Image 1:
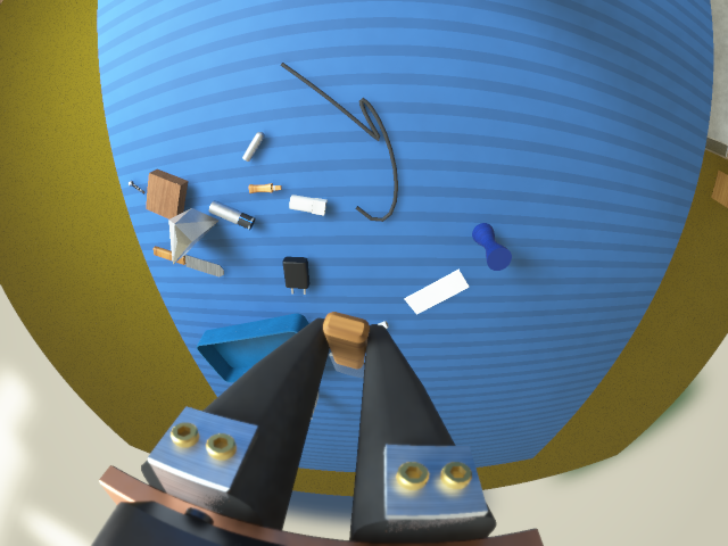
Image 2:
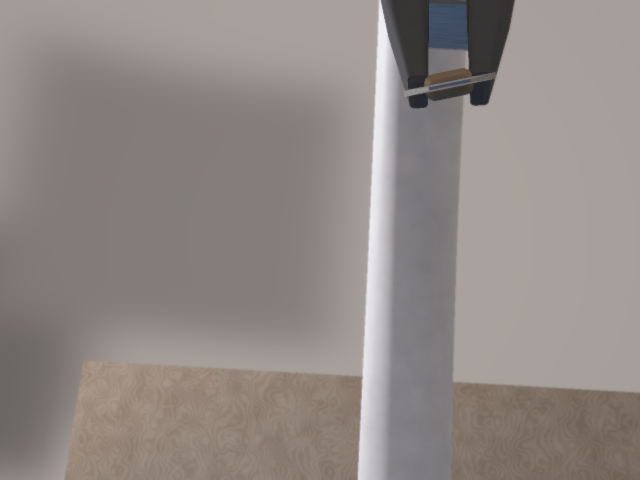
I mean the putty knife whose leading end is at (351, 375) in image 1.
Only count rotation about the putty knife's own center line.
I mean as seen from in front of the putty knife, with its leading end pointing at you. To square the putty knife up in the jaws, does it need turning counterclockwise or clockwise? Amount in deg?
Clockwise, 9°
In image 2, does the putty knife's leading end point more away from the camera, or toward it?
Toward
